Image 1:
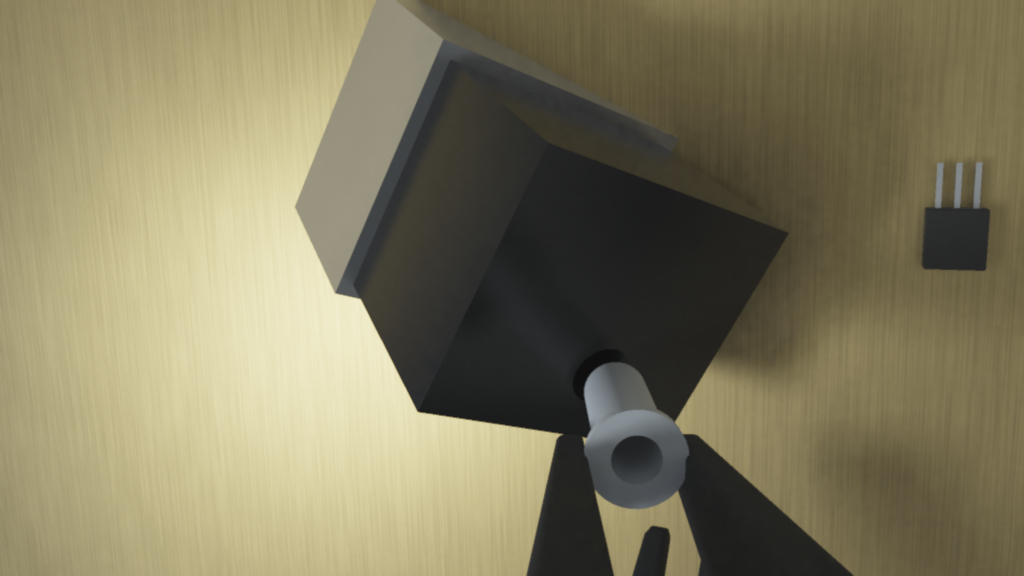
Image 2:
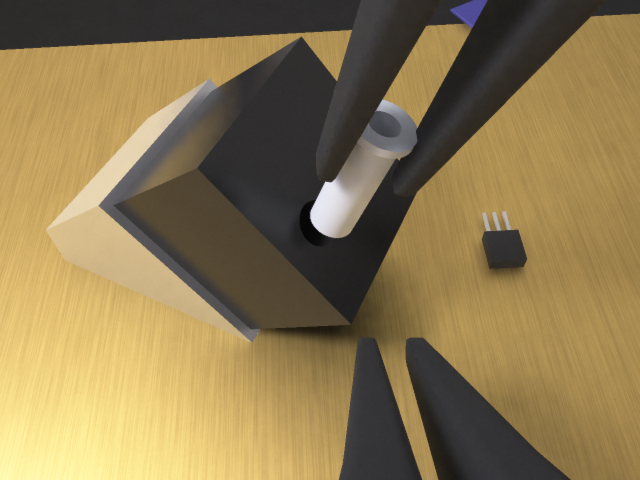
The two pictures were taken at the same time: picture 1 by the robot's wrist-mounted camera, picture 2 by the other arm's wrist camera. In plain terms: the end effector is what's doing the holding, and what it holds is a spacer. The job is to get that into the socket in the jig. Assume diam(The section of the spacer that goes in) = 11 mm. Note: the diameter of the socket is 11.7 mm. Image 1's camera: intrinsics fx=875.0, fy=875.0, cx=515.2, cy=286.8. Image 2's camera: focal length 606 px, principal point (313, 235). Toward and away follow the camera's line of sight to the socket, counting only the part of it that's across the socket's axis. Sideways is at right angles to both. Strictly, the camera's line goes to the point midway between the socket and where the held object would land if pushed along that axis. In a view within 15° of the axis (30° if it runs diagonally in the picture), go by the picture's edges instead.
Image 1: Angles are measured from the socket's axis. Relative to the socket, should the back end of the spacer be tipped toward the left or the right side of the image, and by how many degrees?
Toward the right side, 7 degrees
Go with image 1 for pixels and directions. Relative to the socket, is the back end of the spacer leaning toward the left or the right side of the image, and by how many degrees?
Toward the left side, 7 degrees
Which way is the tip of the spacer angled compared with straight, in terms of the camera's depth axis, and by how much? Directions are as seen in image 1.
Away from the camera, 31°
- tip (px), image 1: (615, 392)
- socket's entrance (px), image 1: (601, 375)
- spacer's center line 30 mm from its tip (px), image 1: (634, 453)
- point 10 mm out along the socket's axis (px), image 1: (628, 408)
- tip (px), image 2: (331, 219)
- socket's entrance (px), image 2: (317, 223)
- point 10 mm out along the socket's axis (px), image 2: (345, 216)
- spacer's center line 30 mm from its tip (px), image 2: (379, 133)
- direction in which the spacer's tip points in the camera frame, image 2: [-0.31, 0.57, 0.76]
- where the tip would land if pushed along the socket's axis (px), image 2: (317, 222)
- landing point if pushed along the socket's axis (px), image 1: (601, 375)
